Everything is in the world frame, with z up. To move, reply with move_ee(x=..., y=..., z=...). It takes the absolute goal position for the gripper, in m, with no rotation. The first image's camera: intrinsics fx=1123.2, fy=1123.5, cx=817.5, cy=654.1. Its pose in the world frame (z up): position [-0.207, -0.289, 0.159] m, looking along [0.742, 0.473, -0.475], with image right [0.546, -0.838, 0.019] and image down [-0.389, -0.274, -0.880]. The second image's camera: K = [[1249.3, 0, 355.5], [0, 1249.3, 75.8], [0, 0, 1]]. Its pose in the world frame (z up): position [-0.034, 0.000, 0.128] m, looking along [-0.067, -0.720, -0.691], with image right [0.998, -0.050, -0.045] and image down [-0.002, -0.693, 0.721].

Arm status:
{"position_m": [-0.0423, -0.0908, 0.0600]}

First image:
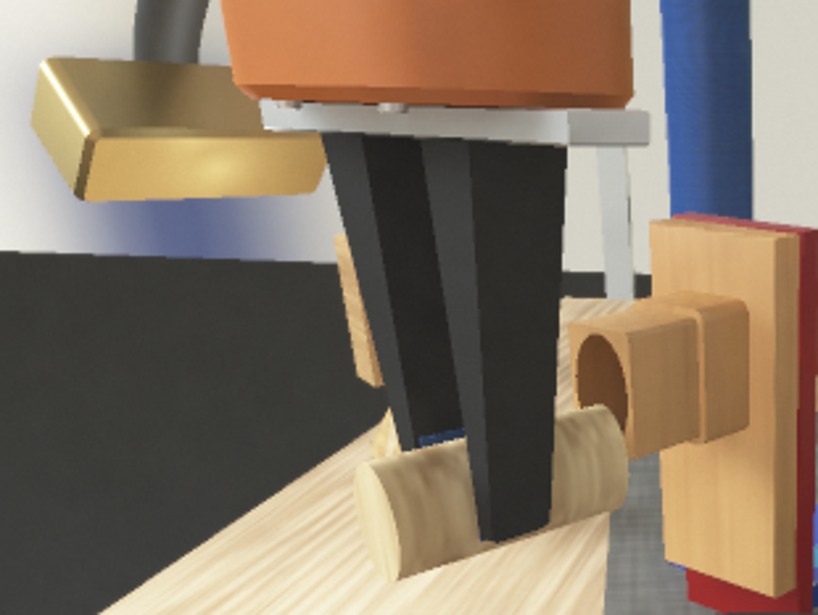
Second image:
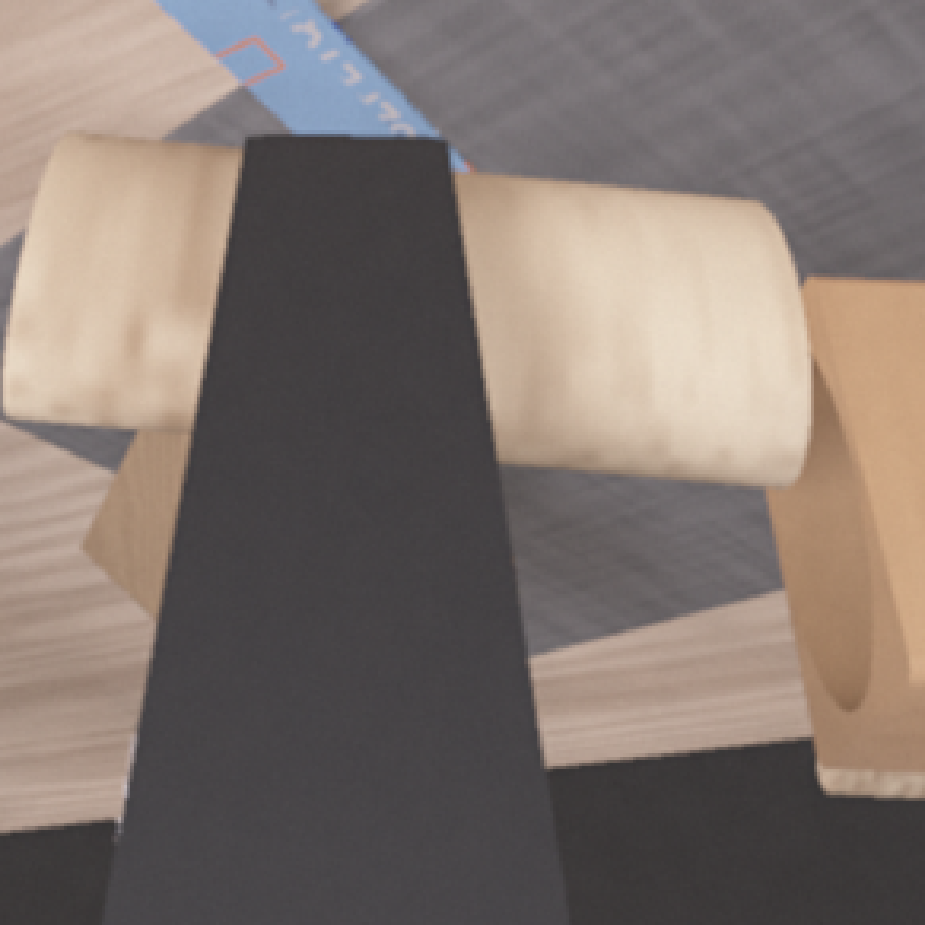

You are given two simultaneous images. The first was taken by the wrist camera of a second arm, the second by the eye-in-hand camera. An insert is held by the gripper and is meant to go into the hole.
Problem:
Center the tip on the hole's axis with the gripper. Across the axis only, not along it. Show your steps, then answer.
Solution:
Now at [-0.0423, -0.0908, 0.0600]
Move by [0.0001, 0.0011, 0.0165]
x: -0.0423 + 0.0001 = -0.0422
y: -0.0908 + 0.0011 = -0.0897
z: 0.0600 + 0.0165 = 0.0765
Final answer: move_ee(x=-0.0422, y=-0.0897, z=0.0765)
